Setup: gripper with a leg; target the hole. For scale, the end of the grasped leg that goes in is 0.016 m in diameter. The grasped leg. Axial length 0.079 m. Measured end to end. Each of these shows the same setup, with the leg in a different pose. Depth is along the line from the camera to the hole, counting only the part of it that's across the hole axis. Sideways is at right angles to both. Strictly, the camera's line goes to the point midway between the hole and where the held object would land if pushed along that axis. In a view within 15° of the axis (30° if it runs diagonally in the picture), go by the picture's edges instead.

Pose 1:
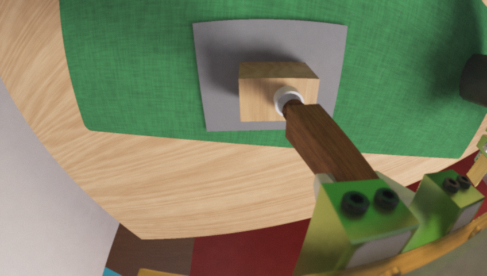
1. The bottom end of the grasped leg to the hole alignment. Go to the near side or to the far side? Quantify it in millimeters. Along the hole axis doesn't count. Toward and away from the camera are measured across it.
far side, 2 mm
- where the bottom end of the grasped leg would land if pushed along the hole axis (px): [290, 102]

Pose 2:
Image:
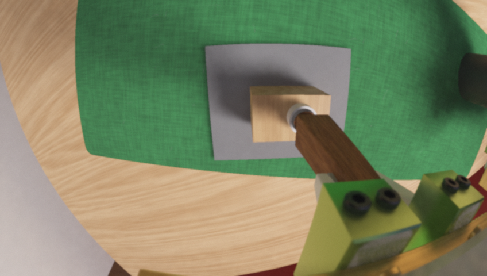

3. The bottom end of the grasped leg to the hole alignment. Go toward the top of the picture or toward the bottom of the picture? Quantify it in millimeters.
0 mm
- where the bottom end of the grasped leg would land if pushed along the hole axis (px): [303, 120]

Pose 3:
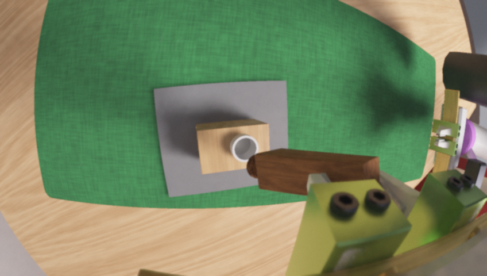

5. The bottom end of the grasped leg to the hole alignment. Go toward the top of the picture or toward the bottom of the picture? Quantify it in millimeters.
up, 5 mm
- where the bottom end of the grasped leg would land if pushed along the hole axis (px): [245, 154]

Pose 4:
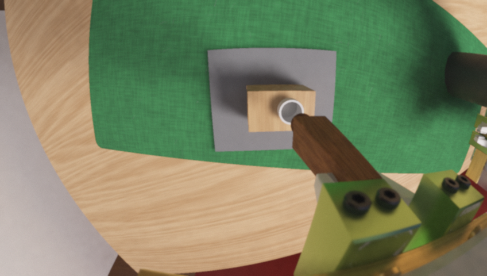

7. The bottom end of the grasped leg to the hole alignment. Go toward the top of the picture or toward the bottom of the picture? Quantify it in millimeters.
0 mm
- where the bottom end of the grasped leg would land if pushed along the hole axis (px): [291, 112]

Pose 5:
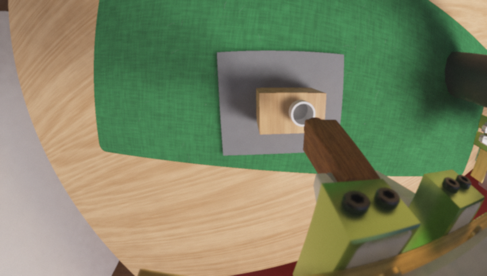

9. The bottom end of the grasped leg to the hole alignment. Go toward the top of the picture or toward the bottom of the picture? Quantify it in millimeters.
up, 3 mm
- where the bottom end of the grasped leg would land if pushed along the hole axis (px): [303, 117]

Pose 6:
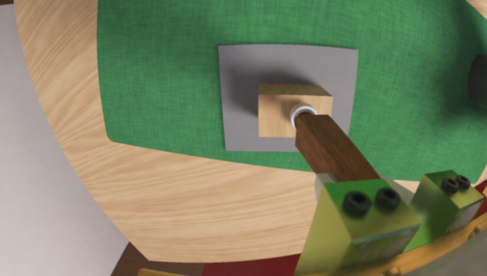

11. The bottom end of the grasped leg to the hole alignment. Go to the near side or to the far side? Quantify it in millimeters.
far side, 4 mm
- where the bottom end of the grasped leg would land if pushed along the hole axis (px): [301, 115]

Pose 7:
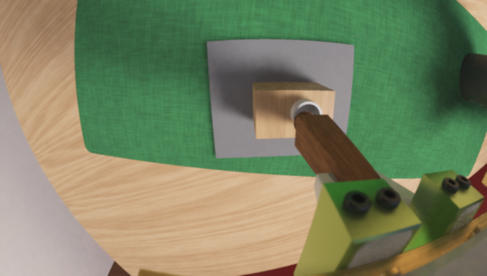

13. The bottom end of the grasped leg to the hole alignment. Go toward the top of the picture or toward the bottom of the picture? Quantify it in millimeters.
up, 4 mm
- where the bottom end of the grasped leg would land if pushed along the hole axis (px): [304, 121]

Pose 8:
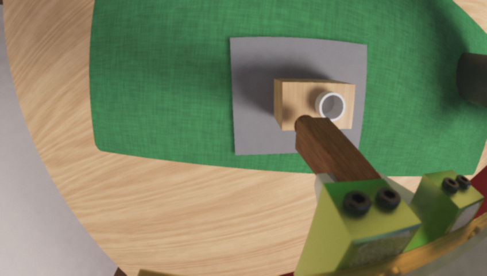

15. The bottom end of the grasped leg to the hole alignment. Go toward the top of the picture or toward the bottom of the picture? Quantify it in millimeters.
up, 13 mm
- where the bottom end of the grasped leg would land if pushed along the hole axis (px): [303, 124]
